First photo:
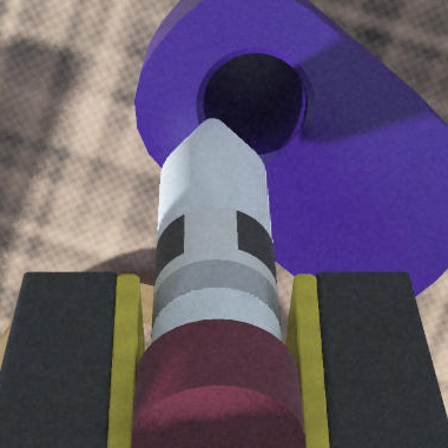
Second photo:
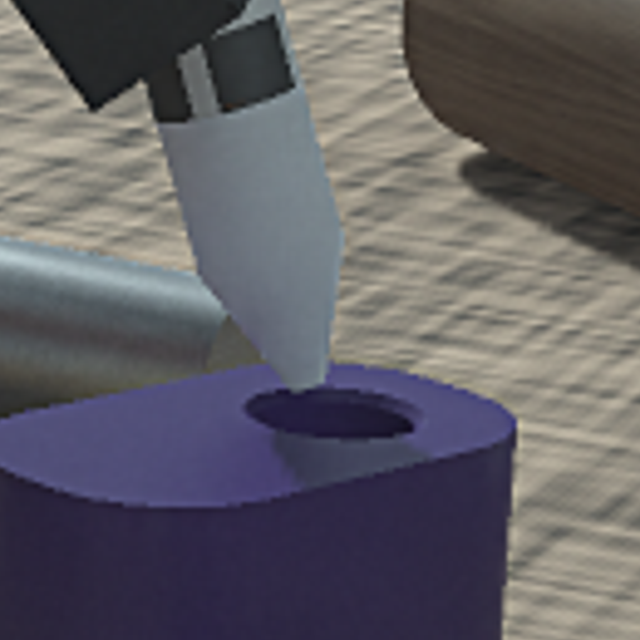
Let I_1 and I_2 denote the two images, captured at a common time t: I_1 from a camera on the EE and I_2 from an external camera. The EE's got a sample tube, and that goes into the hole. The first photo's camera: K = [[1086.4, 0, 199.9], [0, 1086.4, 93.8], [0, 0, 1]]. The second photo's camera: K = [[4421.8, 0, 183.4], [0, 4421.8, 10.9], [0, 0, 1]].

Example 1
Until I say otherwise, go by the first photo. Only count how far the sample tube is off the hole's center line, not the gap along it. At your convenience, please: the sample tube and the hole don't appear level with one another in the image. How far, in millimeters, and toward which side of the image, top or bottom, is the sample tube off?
Toward the bottom, 2.5 mm
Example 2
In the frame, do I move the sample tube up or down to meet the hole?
up
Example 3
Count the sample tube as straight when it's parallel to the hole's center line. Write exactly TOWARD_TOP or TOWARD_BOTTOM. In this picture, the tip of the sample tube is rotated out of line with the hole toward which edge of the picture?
TOWARD_TOP
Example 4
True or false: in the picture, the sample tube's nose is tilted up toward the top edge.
True
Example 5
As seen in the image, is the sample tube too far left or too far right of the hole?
Too far left
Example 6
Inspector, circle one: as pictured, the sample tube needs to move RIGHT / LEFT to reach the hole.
Right
